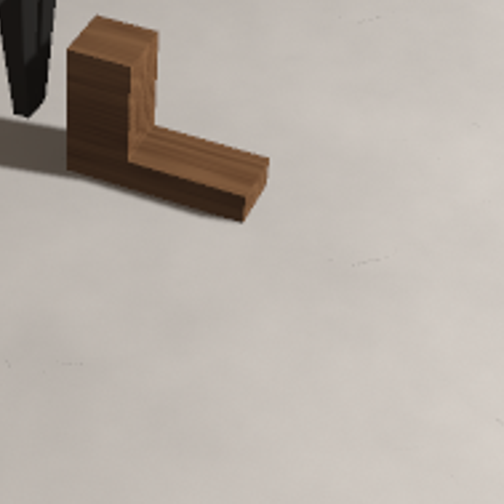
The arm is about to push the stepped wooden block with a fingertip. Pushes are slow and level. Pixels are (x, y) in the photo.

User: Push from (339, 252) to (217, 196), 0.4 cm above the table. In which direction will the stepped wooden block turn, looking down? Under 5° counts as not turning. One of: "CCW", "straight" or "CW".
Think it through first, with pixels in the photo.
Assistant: In the photo, it goes mostly left.
The center of mass is at (137, 123). Projected to the push's height, it's at (136, 159).
The push's line passes through the center of mass.
Pushing left, through the center of mass, slides it with almost no turn.
Answer: straight
